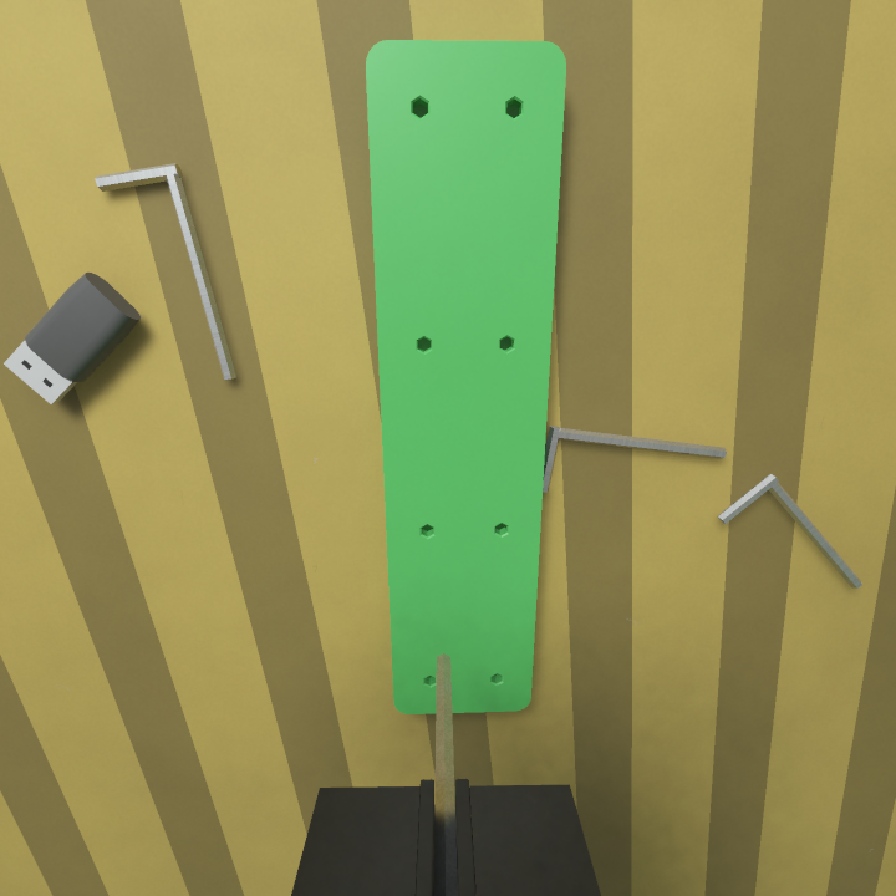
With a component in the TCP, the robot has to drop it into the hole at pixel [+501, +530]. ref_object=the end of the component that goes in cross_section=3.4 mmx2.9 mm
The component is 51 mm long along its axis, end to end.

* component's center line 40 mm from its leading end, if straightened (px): [453, 862]
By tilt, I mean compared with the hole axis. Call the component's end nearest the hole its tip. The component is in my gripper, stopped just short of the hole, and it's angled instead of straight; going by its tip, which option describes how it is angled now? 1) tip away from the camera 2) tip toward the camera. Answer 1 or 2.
1
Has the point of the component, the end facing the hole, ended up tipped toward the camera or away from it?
Away from it
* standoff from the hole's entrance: 41.5 mm
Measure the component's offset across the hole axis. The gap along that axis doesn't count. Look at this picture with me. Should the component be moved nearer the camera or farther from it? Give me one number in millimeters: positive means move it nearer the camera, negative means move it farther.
+6.1 mm
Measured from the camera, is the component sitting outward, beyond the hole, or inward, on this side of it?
Outward
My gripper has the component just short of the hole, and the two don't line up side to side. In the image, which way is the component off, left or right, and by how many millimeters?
Left, 18.9 mm
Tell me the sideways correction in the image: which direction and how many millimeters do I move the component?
Right, 18.9 mm
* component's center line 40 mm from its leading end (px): [445, 844]
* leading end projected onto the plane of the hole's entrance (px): [438, 560]
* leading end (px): [443, 659]
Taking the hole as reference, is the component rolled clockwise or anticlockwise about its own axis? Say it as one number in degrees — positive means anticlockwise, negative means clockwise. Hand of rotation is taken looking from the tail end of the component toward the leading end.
0
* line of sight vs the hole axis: 27°
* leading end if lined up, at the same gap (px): [529, 620]
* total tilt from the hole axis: 5°
